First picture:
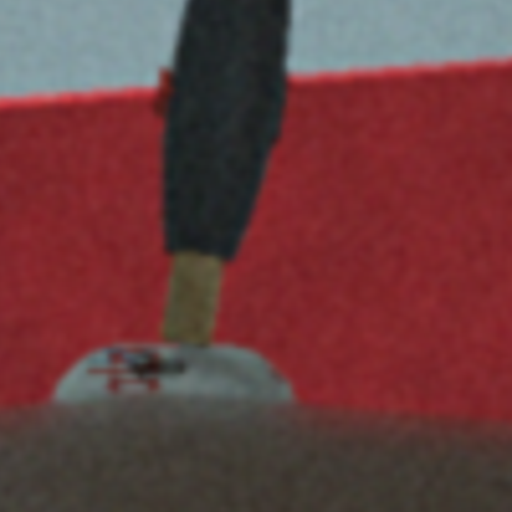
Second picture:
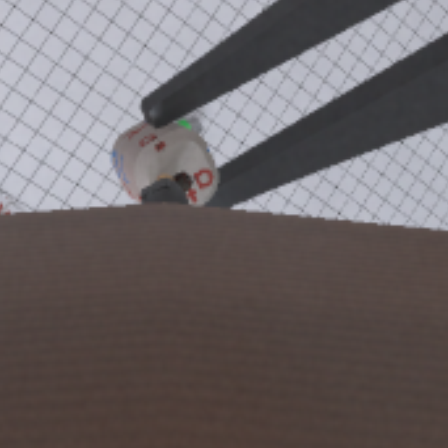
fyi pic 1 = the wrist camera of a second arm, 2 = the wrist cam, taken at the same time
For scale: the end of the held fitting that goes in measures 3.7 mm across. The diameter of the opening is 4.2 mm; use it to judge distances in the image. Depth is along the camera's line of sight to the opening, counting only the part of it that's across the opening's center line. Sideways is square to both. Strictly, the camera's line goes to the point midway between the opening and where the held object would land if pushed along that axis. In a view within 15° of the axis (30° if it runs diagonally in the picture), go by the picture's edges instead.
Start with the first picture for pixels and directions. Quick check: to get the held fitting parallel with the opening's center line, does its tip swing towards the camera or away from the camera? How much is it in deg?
20 deg away

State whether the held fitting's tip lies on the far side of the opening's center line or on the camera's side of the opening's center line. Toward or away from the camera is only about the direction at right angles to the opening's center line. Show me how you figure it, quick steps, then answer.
The first picture: tip at (185, 343), opening at (157, 367)
The second picture: tip at (165, 183), opening at (182, 182)
Let g be the gap along the axis, d the offset away from the first picture's camera, and s the offset to the right in the first picture
s ≈ 2.0 mm
In the first picture it looks 1.7 mm out along the axis: 0.95 g + 0.3 d = 1.7
In the second picture it looks 1.8 mm across the axis (down is positive): 0.85 d - 0.52 s = 1.8
Solving: g = 0.7 mm, d = 3.3 mm
=> Far side

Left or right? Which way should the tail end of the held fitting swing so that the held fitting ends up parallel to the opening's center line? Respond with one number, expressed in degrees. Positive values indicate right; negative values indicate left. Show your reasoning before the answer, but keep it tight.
Tip at (185, 343)
20 mm back along its center line: (227, 75)
If it were straight, that would be at (185, 69)
The difference has a component of 43.9 px right
At about 13.9 px/mm, that's 43.9 / 13.9 = 3.2 mm
Its tail end leans asin(3.2 / 20) = 9° that way, so its tip points left
=> -9

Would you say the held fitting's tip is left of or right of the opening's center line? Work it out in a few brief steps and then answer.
Tip at (185, 343), opening at (157, 367)
Gap along the axis ≈ 0.8 mm
Pushed straight in, it lands at (185, 354)
Its miss has a component of 28.2 px right
Scale that way ≈ 13.97 px/mm
Offset = 28.2 / 13.97 = 2.0 mm
=> Right
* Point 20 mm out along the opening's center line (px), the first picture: (156, 87)
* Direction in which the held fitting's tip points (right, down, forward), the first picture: [-0.16, 0.98, -0.13]
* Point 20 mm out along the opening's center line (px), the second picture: (226, 209)
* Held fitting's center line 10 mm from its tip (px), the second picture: (165, 197)
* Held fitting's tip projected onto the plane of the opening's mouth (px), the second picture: (163, 182)
